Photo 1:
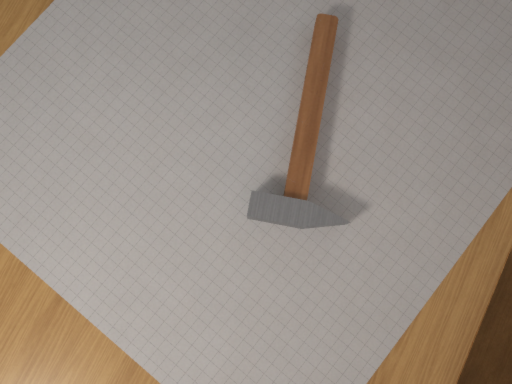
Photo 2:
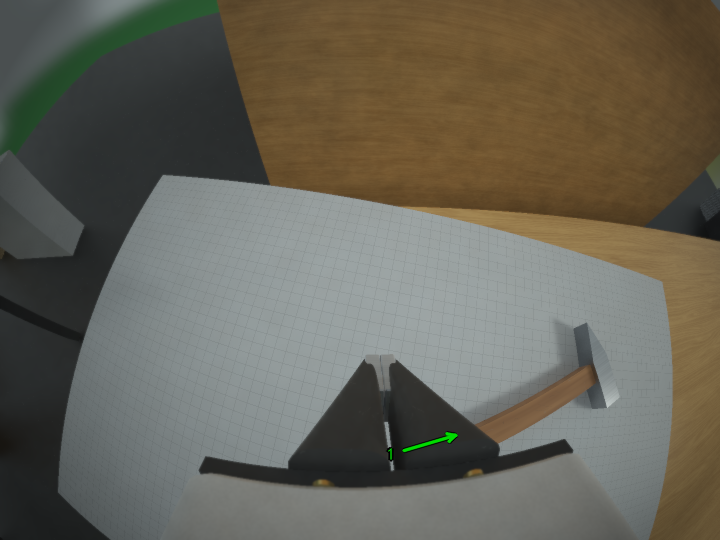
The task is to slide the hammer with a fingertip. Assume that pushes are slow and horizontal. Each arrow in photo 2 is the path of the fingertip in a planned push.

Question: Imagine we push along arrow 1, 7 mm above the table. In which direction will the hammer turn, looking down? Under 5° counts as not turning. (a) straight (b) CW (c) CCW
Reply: a
